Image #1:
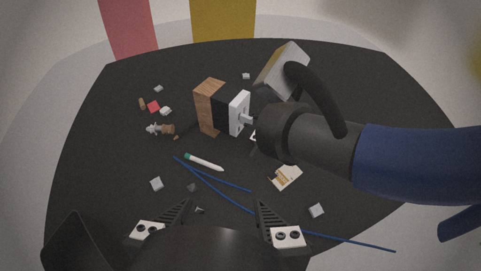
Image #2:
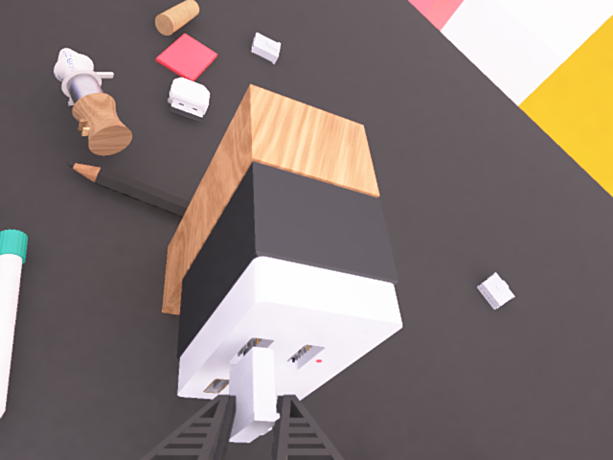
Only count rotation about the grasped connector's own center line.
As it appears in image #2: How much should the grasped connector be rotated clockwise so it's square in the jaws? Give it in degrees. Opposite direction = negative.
-28
